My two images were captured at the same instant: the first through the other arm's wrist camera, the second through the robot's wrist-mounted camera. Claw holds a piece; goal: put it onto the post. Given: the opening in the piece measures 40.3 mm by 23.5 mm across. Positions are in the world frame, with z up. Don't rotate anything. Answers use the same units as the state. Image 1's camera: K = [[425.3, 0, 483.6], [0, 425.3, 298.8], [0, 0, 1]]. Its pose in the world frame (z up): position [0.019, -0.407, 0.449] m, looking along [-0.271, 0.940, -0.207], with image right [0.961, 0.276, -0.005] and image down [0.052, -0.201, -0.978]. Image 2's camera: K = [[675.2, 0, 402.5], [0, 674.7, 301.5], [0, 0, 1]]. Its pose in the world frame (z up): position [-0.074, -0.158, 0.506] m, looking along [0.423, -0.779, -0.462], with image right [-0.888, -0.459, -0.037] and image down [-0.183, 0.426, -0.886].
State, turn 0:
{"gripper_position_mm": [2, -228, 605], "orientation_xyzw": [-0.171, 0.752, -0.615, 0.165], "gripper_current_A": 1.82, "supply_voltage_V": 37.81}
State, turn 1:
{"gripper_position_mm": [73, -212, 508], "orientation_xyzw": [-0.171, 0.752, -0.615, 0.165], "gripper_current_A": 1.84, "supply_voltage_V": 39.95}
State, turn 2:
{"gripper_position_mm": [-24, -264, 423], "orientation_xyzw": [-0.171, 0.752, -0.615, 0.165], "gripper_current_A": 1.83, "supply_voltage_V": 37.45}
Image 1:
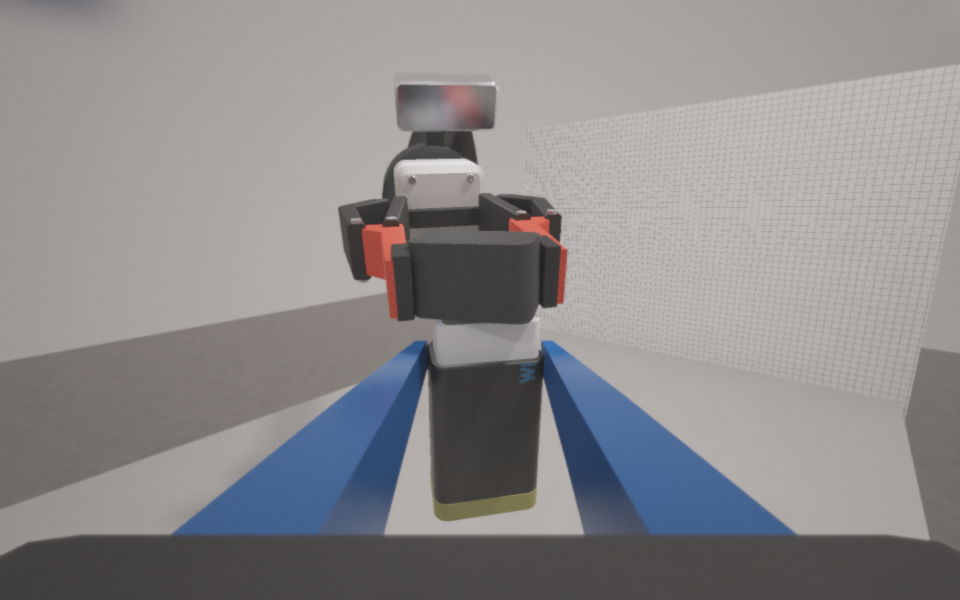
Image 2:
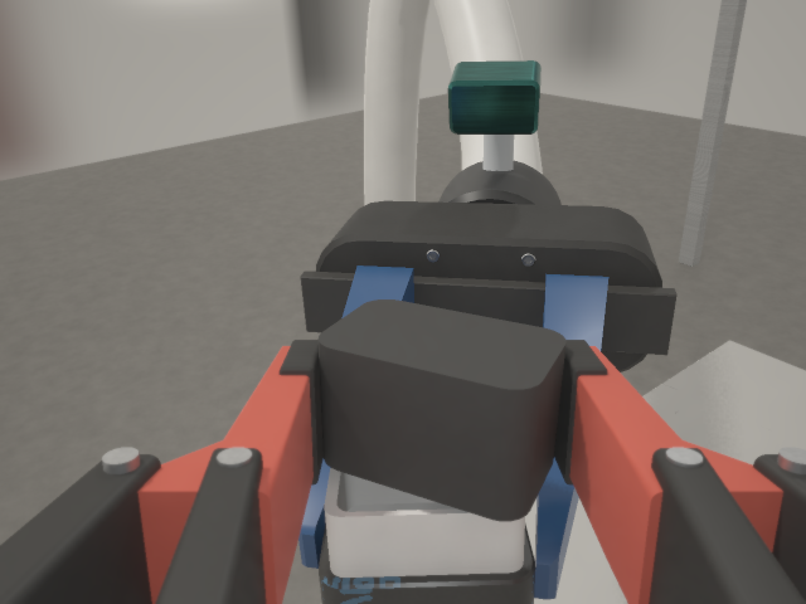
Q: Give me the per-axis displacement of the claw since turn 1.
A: [-97, -52, -85]

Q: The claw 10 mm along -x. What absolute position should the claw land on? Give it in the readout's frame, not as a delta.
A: [-34, -264, 423]

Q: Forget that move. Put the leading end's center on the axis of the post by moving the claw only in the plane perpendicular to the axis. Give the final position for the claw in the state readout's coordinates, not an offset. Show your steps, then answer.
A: Now at [-24, -264, 423]
Move by [2, 4, 0]
x: -24 + 2 = -22
y: -264 + 4 = -260
z: 423 + 0 = 423
So: [-22, -260, 423]
